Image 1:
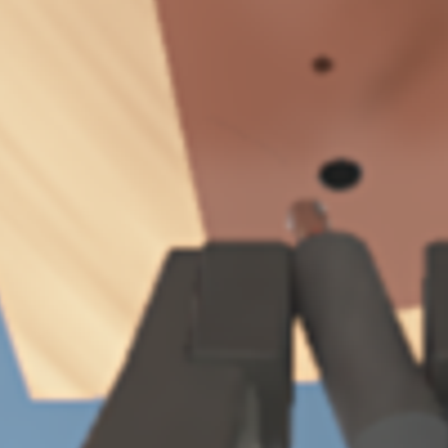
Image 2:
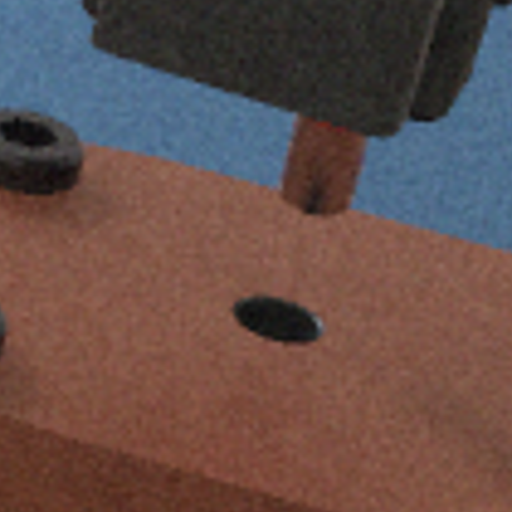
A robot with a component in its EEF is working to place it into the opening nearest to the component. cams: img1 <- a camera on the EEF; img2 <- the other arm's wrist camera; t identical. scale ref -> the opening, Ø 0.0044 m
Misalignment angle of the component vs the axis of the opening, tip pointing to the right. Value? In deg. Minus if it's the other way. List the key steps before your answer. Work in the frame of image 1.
Tip at (305, 212)
30 mm back along its center line: (388, 417)
If it were straight, that would be at (325, 424)
The difference has a component of 63.8 px to the right
At about 12.45 px/mm, that's 63.8 / 12.45 = 5.1 mm
Its tail end leans asin(5.1 / 30) = 10° that way, so its tip points to the left
So: -10

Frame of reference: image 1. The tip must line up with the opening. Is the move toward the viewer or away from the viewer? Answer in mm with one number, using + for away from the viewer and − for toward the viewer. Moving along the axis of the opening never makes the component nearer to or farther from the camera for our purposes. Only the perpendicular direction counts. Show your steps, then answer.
Image 1: tip at (305, 212), opening at (340, 175)
Image 2: tip at (315, 194), opening at (278, 319)
Let g be the gap along the axis, d the offset away from image 1's camera, and s the offset to the right in image 1
s ≈ -3.8 mm
In image 1 it looks 3.4 mm out along the axis: 0.62 g + 0.79 d + 0.01 s = 3.4
In image 2 it looks 6.6 mm out along the axis: 0.88 g + 0.02 d - 0.47 s = 6.6
Solving: g = 5.5 mm, d = 0.1 mm
So: -0.1

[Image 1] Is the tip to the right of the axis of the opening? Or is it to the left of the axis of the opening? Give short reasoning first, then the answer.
Tip at (305, 212), opening at (340, 175)
Gap along the axis ≈ 5.5 mm
Pushed straight in, it lands at (302, 179)
Its miss has a component of 38.7 px to the left
Scale that way ≈ 10.09 px/mm
Offset = 38.7 / 10.09 = 3.8 mm
So: left

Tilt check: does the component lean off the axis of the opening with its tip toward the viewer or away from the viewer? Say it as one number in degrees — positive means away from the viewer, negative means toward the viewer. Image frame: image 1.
-1
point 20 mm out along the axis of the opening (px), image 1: (357, 302)
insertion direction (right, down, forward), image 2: [-0.14, 0.85, 0.50]
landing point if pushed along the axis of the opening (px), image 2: (288, 286)

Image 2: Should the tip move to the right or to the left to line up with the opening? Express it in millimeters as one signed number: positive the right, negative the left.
-0.1
